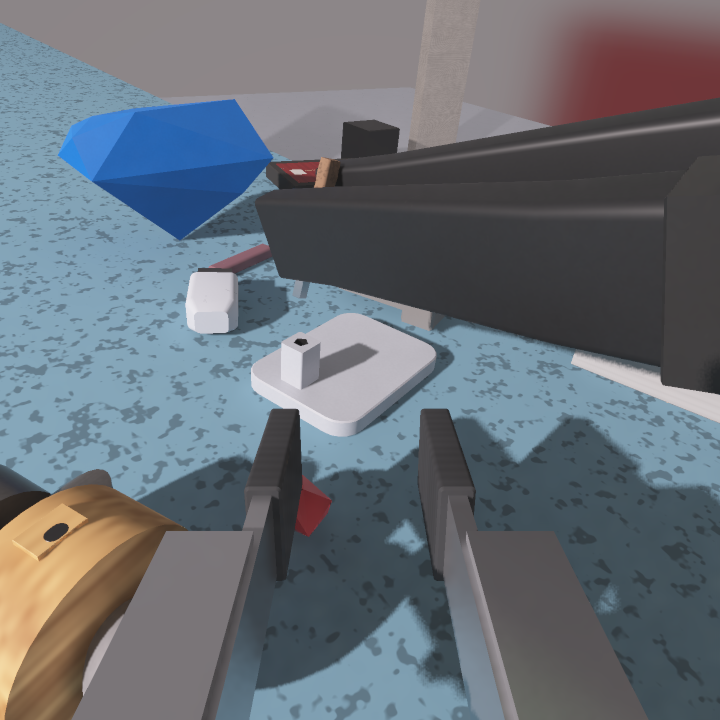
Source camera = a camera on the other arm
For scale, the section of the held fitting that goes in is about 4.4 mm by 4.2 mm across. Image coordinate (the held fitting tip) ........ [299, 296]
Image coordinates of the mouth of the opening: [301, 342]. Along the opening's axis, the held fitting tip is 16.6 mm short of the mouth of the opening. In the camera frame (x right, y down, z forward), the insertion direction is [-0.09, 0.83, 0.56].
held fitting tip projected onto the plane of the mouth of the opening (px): [297, 342]
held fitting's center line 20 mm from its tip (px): [313, 232]
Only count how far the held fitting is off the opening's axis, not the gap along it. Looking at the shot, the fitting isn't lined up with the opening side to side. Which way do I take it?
Right
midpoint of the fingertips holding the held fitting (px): [308, 218]
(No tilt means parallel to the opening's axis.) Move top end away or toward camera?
toward
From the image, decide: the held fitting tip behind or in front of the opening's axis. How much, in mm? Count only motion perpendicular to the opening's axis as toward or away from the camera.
0.3 mm in front
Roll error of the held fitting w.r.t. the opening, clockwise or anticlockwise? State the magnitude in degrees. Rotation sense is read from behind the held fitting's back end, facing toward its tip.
Unclear from this view: somewhere between 6 degrees clockwise and 27 degrees anticlockwise. I'd look again from closer, or from another side.
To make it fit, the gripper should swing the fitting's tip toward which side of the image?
Right
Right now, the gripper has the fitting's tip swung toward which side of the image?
Left
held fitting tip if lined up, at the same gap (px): [302, 296]
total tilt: 15 degrees
